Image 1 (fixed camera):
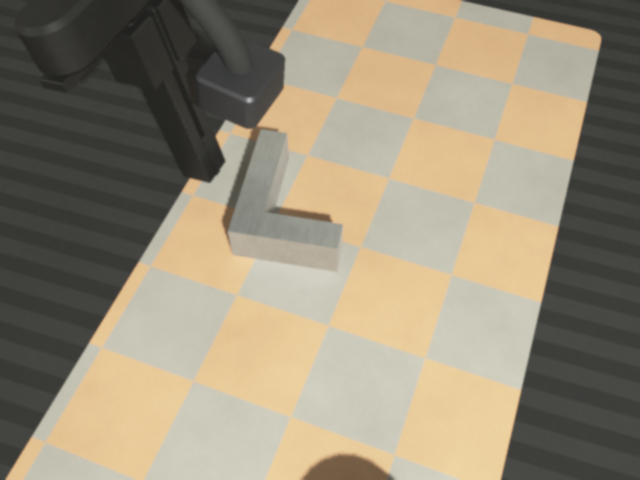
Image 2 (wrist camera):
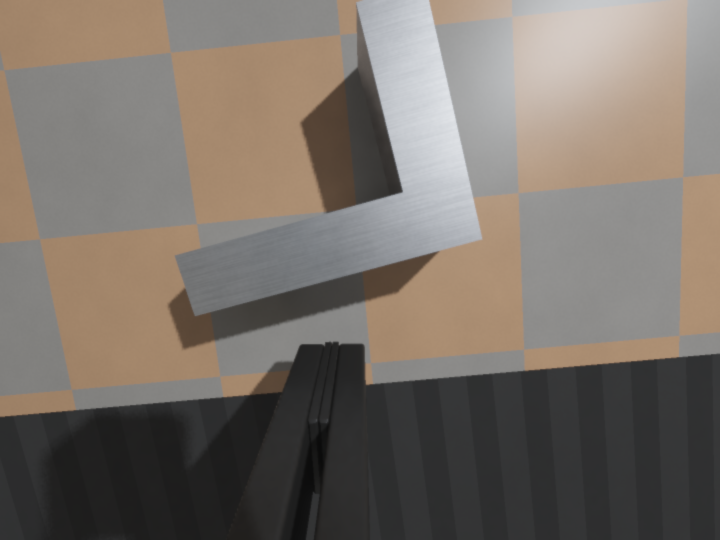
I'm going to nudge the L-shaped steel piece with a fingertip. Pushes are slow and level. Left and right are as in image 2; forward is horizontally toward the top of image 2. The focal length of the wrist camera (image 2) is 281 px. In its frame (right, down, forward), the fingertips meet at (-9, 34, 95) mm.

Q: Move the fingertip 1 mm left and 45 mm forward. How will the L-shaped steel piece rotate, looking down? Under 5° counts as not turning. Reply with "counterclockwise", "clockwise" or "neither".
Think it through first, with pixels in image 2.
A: The push goes from (333, 369) to (328, 236).
In image 2, it goes mostly up.
The center of mass is at (358, 198).
The push's line passes left of the center of mass.
Pushing up, left of the center of mass, turns it clockwise.
Answer: clockwise
